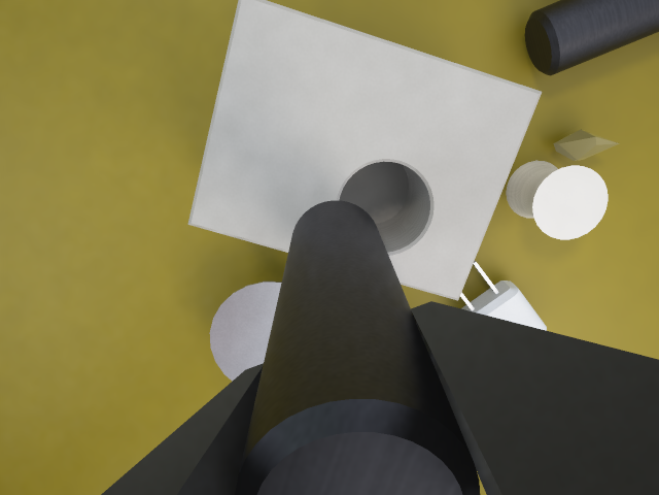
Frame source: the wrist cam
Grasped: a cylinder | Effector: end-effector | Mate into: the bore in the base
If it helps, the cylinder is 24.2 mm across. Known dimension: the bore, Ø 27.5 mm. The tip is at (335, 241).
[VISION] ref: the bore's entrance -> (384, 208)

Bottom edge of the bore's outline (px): (383, 253)
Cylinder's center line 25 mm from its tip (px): (338, 273)
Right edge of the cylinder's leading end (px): (371, 241)
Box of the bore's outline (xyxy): [338, 162, 431, 253]
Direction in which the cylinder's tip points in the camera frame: [-0.01, -0.30, 0.95]
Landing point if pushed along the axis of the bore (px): (334, 231)

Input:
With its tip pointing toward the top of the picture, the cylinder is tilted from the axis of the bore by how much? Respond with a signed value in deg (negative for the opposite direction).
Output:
1

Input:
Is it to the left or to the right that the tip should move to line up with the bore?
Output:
Right

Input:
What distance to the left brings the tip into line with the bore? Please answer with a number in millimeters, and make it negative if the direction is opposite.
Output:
-15

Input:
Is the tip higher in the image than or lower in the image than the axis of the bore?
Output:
Lower

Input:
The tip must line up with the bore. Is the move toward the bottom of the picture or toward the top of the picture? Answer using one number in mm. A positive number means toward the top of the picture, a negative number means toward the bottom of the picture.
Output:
7

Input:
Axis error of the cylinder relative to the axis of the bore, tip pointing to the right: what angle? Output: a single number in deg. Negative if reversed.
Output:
0
